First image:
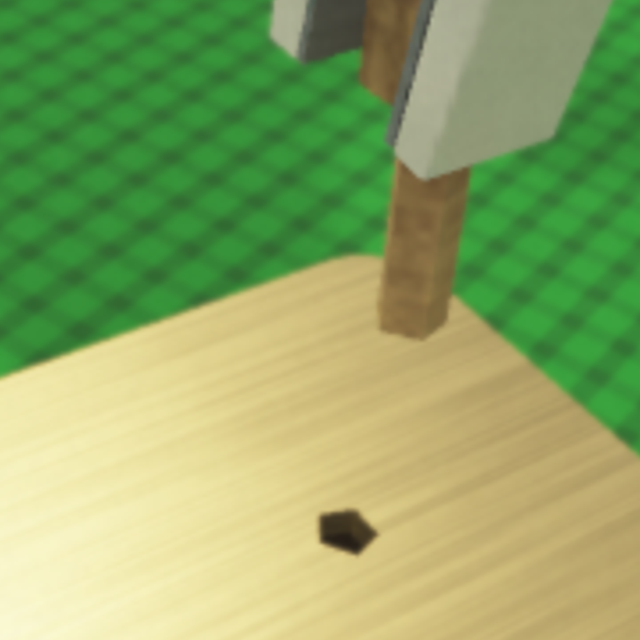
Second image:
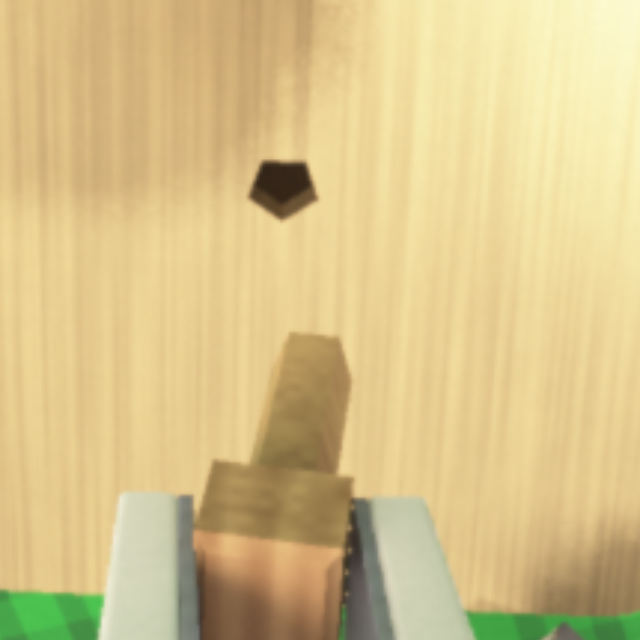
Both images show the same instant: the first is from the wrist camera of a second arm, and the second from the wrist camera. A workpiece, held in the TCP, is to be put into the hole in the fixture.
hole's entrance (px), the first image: (346, 530)
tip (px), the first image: (408, 320)
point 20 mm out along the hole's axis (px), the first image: (377, 401)
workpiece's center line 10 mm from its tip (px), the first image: (421, 229)
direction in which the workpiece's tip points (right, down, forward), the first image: [-0.02, 0.76, 0.65]
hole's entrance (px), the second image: (283, 188)
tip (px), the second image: (312, 364)
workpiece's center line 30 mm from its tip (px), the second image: (269, 579)
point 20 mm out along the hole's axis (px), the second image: (284, 281)
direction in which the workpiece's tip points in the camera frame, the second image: [0.19, -0.35, 0.92]
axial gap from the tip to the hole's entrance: 33.0 mm
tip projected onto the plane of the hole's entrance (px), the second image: (305, 197)
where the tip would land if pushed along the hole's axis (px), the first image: (352, 547)
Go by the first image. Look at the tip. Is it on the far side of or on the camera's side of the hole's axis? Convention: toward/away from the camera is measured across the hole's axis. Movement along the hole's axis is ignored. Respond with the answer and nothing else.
camera's side
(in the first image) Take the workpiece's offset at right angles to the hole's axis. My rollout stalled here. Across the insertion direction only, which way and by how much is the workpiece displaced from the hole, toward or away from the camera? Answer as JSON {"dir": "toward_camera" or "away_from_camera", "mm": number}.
{"dir": "toward_camera", "mm": 2.3}
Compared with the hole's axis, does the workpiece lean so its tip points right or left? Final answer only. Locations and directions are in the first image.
right
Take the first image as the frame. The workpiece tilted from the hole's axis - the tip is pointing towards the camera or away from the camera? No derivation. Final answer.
towards
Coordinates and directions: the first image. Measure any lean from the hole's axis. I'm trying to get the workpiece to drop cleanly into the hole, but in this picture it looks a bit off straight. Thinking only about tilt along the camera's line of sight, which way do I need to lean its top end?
Toward the camera
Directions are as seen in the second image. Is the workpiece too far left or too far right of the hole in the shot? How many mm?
Right, 2.3 mm
